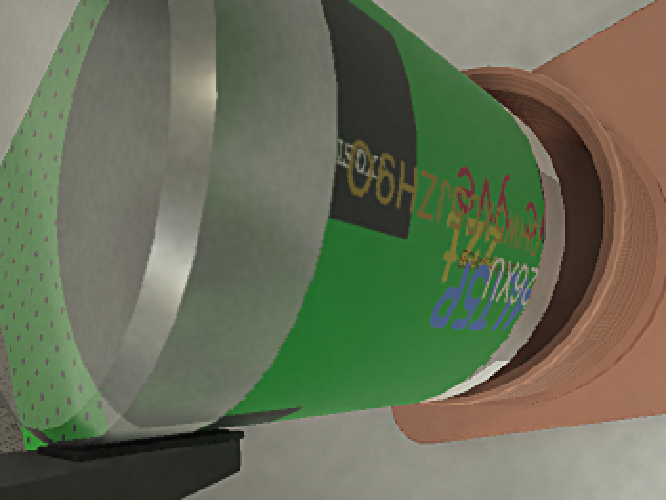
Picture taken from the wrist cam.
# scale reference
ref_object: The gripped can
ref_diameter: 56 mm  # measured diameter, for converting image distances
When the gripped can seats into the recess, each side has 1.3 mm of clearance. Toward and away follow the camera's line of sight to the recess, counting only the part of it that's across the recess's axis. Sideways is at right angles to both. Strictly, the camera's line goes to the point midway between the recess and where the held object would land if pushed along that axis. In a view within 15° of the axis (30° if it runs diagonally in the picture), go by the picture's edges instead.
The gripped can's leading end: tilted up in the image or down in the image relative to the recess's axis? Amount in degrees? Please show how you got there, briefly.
Leading end at (413, 255)
50 mm back along its center line: (190, 202)
If it were straight, that would be at (199, 193)
The difference has a component of 10.8 px down in the image
At about 8.52 px/mm, that's 10.8 / 8.52 = 1.3 mm
Its rear end leans asin(1.3 / 50) = 1° that way, so its leading end points up in the image
Answer: 1 degree up
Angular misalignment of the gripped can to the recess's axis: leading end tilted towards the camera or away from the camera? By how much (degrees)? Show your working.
Leading end at (413, 255)
50 mm back along its center line: (190, 202)
If it were straight, that would be at (199, 193)
The difference has a component of 6.7 px away from the camera
At about 4.91 px/mm, that's 6.7 / 4.91 = 1.4 mm
Its rear end leans asin(1.4 / 50) = 2° that way, so its leading end points towards the camera
Answer: 2 degrees towards
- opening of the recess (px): (437, 242)
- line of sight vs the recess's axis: 30 degrees
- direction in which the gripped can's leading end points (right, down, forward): [0.69, -0.03, 0.72]
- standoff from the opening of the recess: 7.4 mm
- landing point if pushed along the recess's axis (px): (432, 261)
